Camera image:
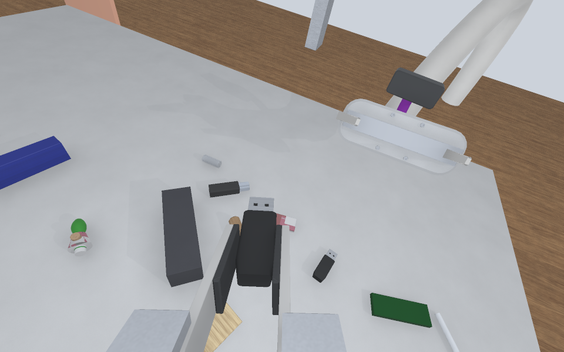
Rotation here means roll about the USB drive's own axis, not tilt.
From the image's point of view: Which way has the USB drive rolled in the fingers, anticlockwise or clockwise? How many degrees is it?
4 degrees clockwise

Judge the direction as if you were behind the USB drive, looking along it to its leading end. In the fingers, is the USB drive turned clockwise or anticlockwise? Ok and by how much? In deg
4 degrees clockwise

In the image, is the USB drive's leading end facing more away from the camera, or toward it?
away
